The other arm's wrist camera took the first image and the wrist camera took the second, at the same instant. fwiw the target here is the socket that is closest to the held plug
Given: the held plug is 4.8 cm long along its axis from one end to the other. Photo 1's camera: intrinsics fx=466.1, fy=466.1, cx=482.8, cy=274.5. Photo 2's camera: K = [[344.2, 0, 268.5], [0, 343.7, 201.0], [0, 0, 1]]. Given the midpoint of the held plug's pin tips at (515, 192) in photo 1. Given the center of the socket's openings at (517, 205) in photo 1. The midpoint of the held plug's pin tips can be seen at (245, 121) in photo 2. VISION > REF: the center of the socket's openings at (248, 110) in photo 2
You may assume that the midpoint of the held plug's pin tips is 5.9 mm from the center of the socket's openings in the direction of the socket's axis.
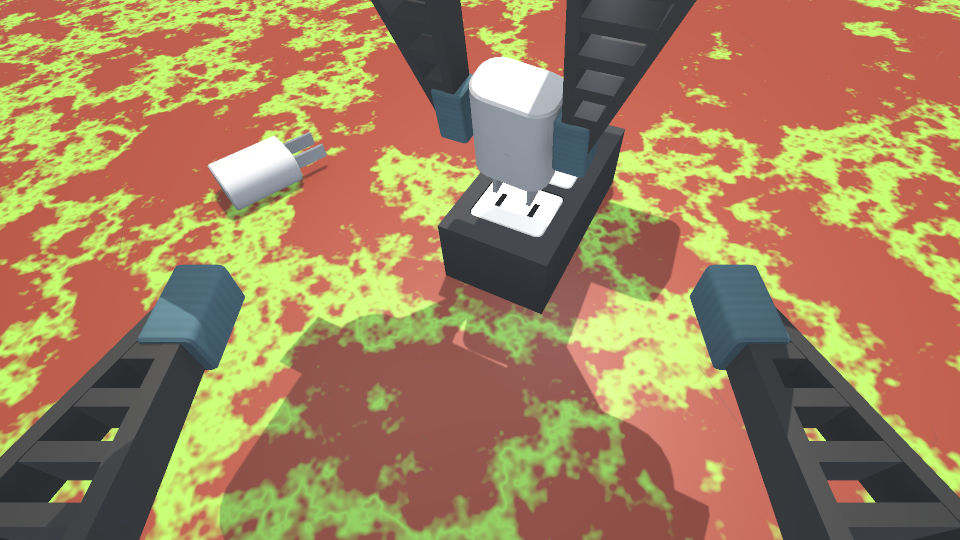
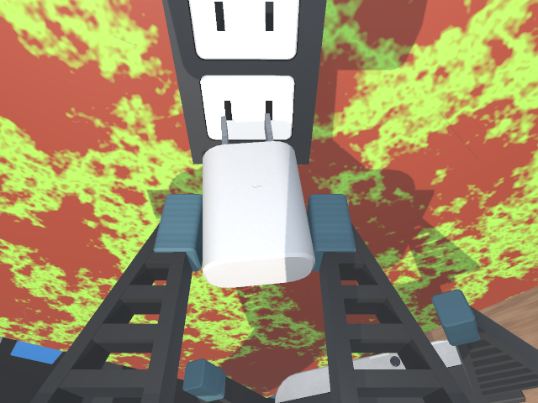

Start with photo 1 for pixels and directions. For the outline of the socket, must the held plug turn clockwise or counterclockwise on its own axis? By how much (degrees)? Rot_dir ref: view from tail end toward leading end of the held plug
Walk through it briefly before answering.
Across its leading end, its midline runs from (496, 185) to (533, 200)
Matched to the socket, that would run from (497, 185) to (533, 200)
So it's rolled about 0°
So: 0 degrees
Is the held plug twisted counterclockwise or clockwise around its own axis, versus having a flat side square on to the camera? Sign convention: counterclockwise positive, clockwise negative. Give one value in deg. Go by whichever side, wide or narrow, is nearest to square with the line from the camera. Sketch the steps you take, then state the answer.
Across its leading end, its midline runs from (496, 185) to (533, 200)
Square to the camera, that would run from (494, 192) to (535, 193)
So it's rolled about 24° clockwise
So: -24
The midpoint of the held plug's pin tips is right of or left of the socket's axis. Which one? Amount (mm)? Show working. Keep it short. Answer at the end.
Leading end at (515, 192), socket at (517, 205)
Gap along the axis ≈ 5.9 mm
Pushed straight in, it lands at (515, 205)
Its miss has a component of 2.1 px left
Scale that way ≈ 2.81 px/mm
Offset = 2.1 / 2.81 = 0.7 mm
So: 0.7 mm left
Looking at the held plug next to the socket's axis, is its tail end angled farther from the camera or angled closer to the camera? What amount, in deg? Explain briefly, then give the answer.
If it were straight, the held plug would be seen about 48° from end-on
It's seen about 34° from end-on
Its tail end leans 48 - 34 = 14° closer to the camera, so its leading end points farther from the camera
So: 14 degrees closer
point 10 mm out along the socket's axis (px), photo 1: (517, 183)
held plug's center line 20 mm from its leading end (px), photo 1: (516, 155)
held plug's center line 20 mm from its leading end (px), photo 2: (250, 174)
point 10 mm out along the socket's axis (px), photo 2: (247, 128)
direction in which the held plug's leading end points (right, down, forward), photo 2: [-0.10, -0.83, 0.54]
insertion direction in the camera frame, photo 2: [0.00, -0.70, 0.71]
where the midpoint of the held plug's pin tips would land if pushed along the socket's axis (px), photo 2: (246, 111)
